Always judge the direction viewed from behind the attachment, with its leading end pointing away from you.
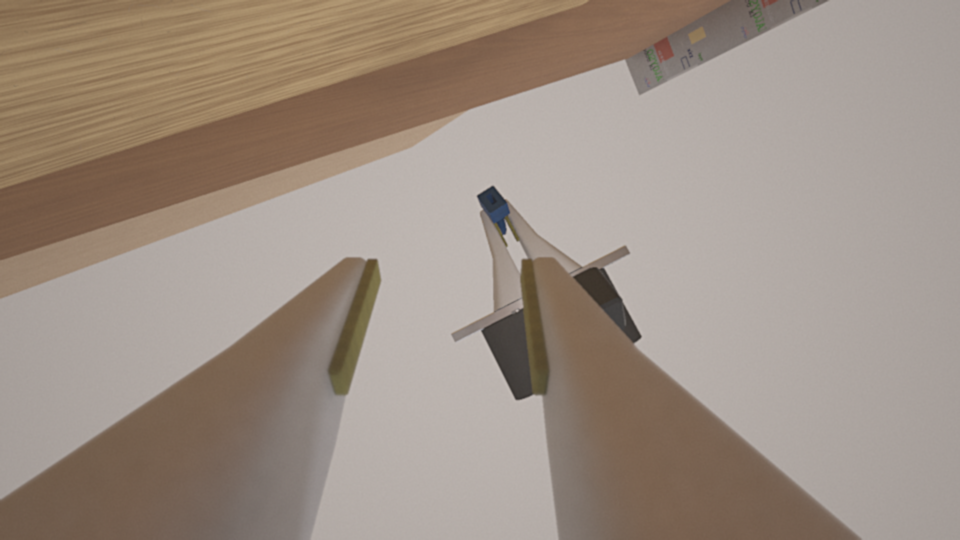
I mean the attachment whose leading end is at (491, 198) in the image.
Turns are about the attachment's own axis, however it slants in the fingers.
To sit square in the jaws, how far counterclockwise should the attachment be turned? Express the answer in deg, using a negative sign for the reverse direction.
+6.6
